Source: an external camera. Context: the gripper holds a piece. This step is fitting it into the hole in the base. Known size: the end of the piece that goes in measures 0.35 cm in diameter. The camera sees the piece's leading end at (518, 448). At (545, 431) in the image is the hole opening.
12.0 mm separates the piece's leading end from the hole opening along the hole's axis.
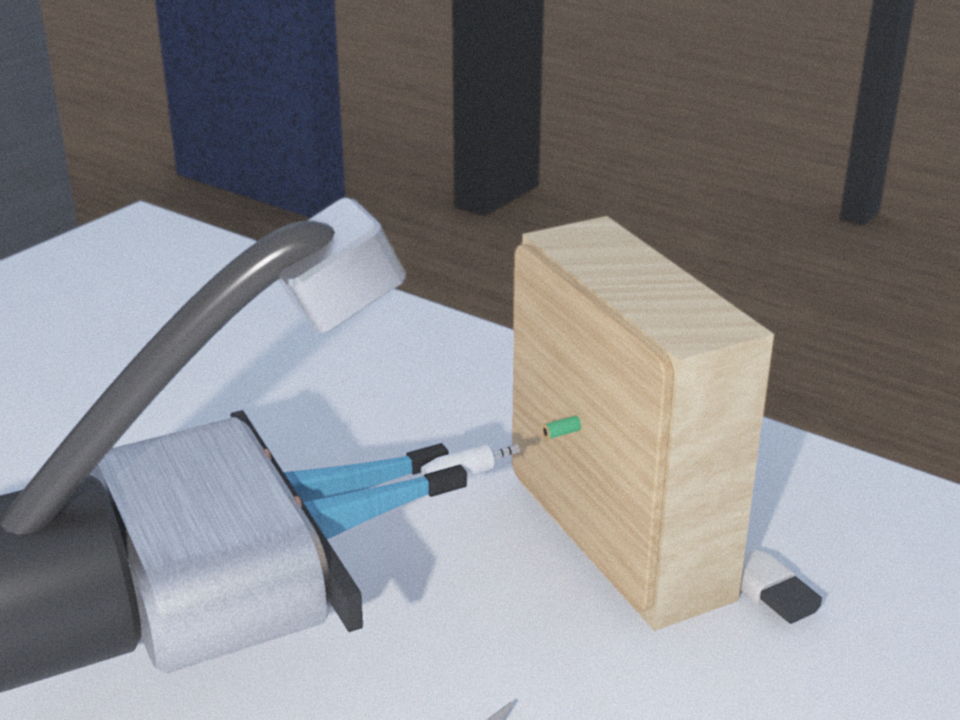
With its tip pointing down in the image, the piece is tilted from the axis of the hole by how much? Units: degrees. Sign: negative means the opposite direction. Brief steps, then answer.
Tip at (518, 448)
20 mm back along its center line: (474, 460)
If it were straight, that would be at (474, 460)
The difference has a component of 0.0 px down in the image
At about 2.52 px/mm, that's 0.0 / 2.52 = 0.0 mm
Its back end leans asin(0.0 / 20) = 0° that way
So: 0
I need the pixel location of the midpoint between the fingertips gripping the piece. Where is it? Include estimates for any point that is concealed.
(454, 464)
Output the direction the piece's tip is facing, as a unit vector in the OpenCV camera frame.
[0.90, -0.23, 0.38]
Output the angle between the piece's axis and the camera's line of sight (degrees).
67
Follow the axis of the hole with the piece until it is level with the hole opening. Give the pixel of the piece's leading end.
(544, 440)
